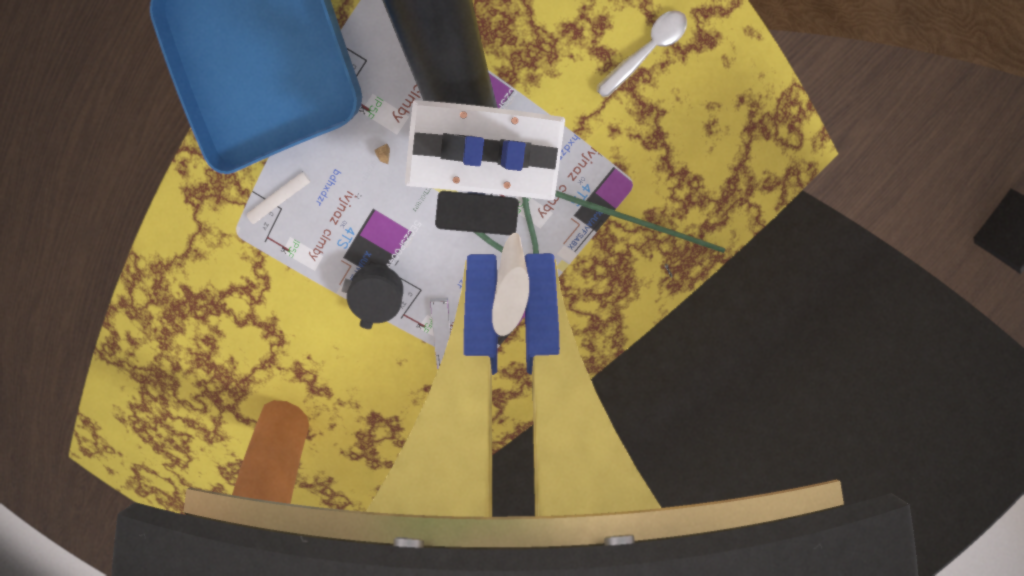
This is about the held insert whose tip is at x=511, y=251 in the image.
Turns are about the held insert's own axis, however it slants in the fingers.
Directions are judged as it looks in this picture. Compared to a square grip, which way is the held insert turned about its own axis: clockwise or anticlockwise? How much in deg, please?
Clockwise, 17°
